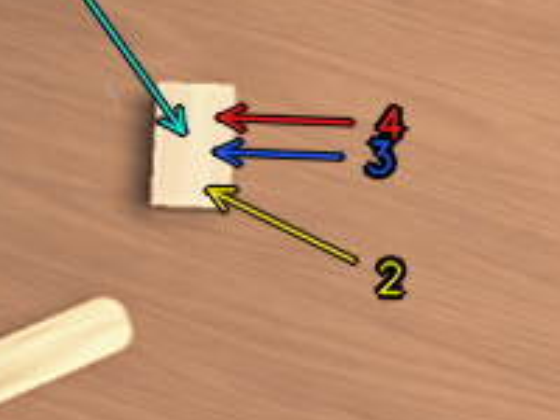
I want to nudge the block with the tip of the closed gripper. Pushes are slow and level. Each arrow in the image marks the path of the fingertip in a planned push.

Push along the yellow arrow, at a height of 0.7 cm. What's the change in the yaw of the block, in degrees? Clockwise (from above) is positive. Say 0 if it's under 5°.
35
